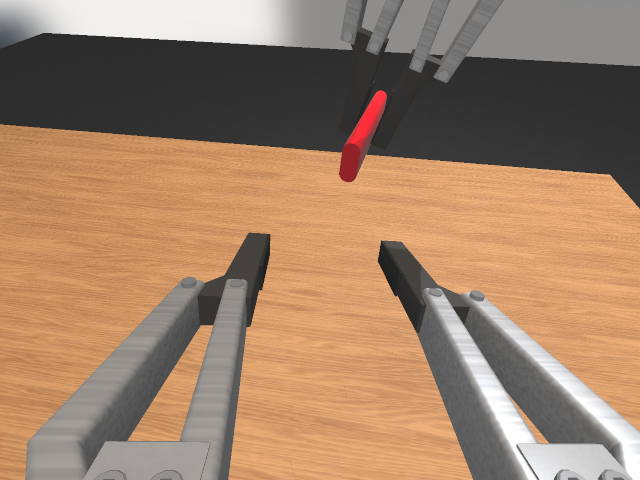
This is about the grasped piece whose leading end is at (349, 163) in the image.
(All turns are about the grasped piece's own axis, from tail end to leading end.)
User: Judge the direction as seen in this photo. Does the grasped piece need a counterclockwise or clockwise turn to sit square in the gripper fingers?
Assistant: Clockwise
